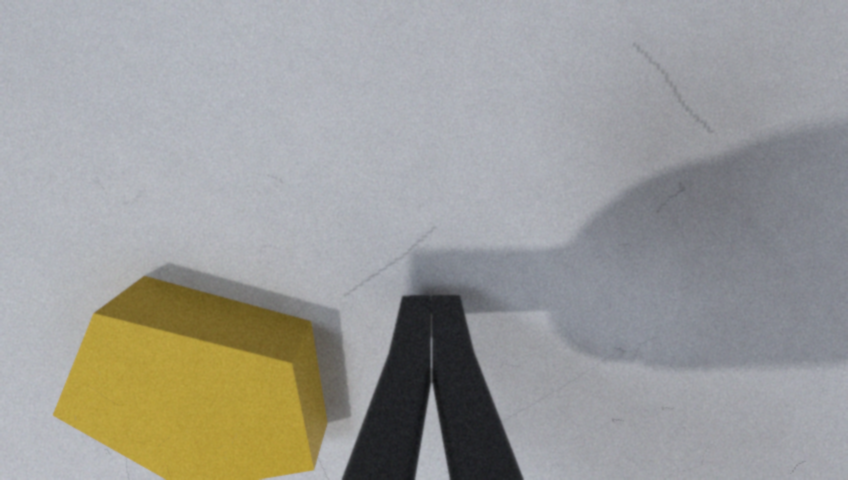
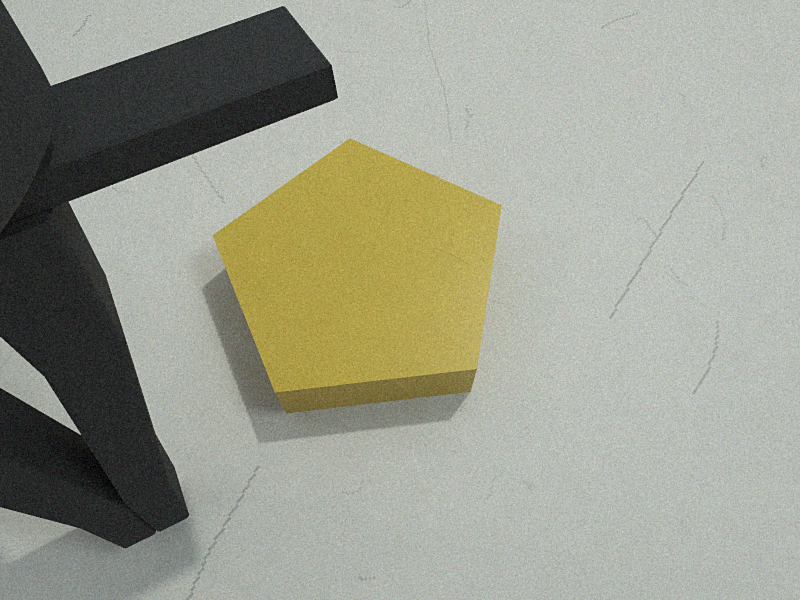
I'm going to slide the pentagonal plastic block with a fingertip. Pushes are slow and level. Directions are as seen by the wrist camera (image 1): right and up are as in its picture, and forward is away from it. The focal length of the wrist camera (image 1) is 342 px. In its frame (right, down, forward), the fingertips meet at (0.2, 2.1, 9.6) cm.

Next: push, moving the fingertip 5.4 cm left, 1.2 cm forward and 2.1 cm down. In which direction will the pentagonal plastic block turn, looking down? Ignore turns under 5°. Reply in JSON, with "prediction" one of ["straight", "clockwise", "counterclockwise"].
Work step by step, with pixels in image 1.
The push goes from (431, 313) to (259, 372).
In image 1, it goes mostly left.
The center of mass is at (207, 395). Projected to the push's height, it's at (210, 390).
The push's line passes through the center of mass.
Pushing left, through the center of mass, slides it with almost no turn.
Answer: {"prediction": "straight"}
